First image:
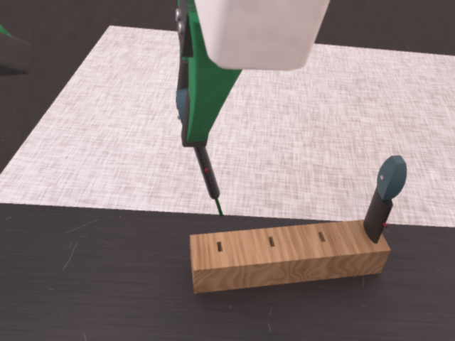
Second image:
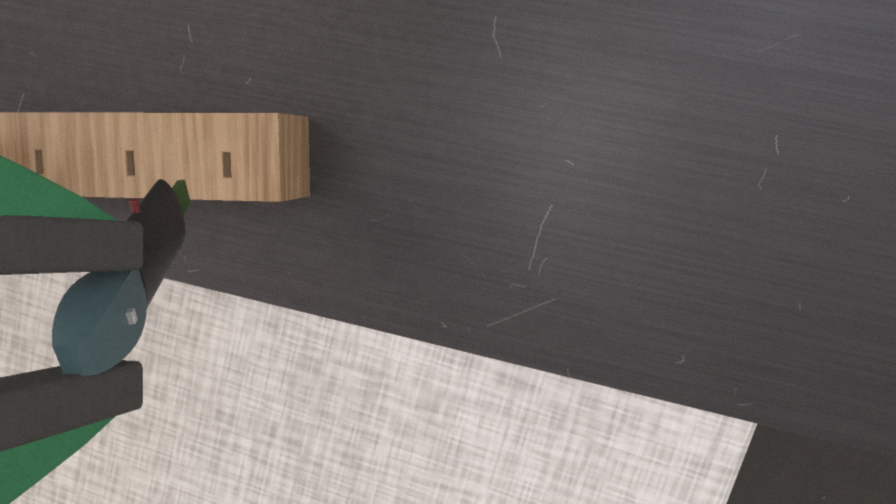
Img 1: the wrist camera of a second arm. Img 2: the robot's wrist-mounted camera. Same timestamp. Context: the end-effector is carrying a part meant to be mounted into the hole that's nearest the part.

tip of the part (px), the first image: [221, 213]
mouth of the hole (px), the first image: [219, 246]
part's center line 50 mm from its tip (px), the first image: [193, 129]
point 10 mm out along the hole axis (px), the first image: [220, 234]
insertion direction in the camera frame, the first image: [-0.04, 0.75, 0.66]
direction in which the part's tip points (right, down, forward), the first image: [0.26, 0.88, 0.40]
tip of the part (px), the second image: [184, 191]
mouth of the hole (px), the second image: [226, 164]
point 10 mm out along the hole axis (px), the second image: [207, 165]
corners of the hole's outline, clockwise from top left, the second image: [221, 152], [230, 152], [230, 177], [222, 177]
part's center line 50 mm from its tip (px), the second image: [117, 295]
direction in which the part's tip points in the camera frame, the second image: [-0.09, -0.47, 0.88]
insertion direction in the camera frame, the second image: [0.17, -0.15, 0.97]
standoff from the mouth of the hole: 20.0 mm
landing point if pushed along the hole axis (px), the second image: [223, 186]
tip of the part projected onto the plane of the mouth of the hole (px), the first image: [220, 237]
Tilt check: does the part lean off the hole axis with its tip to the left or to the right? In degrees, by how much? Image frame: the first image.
right, 18°
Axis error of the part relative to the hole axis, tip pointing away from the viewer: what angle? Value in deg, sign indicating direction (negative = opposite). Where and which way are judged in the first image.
-17
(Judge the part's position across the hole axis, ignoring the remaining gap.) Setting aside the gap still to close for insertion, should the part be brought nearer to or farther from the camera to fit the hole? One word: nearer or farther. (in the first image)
nearer
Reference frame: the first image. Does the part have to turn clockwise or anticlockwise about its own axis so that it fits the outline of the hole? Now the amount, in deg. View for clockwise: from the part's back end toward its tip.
clockwise, 3°
